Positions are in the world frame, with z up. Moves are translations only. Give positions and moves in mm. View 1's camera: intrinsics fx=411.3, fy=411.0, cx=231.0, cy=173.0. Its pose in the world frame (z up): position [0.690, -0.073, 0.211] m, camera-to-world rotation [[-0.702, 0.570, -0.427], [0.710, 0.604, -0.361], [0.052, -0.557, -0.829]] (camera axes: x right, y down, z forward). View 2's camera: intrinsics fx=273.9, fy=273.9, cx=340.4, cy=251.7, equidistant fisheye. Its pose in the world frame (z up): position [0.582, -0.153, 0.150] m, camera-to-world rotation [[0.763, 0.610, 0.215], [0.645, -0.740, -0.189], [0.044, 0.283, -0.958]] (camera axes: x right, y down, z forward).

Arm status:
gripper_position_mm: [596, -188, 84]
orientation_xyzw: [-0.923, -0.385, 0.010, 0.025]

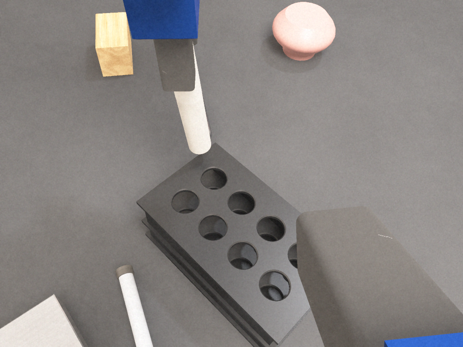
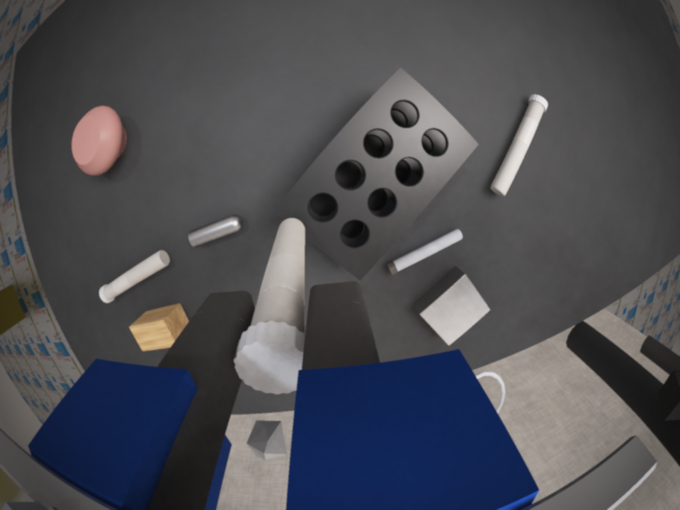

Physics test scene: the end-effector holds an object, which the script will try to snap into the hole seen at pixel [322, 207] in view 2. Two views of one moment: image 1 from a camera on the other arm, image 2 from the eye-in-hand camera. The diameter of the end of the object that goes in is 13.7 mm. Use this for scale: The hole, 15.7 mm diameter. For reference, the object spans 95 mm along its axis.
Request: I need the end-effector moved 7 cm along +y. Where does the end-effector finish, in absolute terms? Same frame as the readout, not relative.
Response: [596, -118, 84]
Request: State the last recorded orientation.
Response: [-0.923, -0.385, 0.010, 0.025]
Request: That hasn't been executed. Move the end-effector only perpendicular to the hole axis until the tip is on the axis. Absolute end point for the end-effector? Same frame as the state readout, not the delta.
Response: [602, -170, 84]
